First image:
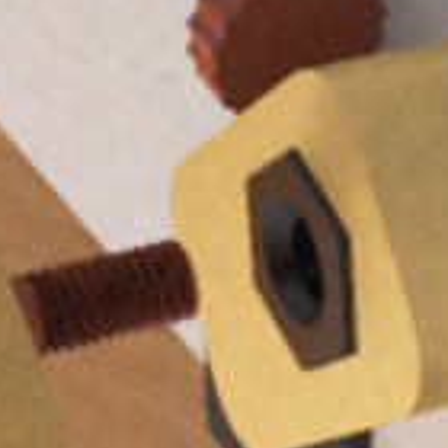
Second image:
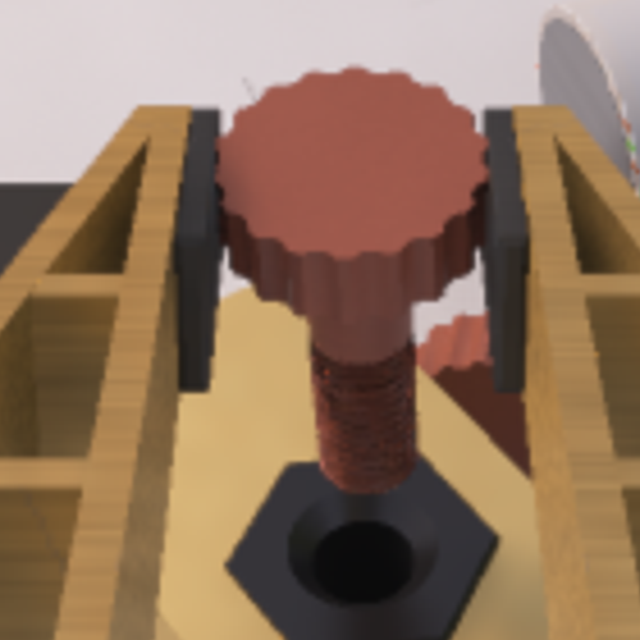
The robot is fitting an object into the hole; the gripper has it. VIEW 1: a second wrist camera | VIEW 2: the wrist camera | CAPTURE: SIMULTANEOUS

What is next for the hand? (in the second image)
Shift the object 0.9 mm left. Then push it straight in.

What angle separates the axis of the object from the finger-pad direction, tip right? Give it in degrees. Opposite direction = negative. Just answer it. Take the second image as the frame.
+3

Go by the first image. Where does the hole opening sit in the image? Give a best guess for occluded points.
[292, 263]

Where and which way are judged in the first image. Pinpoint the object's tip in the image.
[182, 279]

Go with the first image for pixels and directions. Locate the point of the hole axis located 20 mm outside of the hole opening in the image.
[88, 312]

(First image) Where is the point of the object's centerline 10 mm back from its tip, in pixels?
[79, 303]

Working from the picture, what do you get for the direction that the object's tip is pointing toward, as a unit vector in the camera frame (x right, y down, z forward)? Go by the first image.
[0.95, -0.21, 0.23]

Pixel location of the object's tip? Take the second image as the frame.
[368, 456]

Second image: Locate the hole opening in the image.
[362, 547]

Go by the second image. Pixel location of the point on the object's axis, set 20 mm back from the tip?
[357, 276]

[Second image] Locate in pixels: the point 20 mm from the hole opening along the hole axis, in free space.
[351, 380]

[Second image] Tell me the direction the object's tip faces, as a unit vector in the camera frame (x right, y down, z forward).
[0.04, 0.76, 0.65]

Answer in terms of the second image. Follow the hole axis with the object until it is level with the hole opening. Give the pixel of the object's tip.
[374, 543]

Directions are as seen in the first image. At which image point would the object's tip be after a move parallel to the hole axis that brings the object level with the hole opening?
[290, 253]
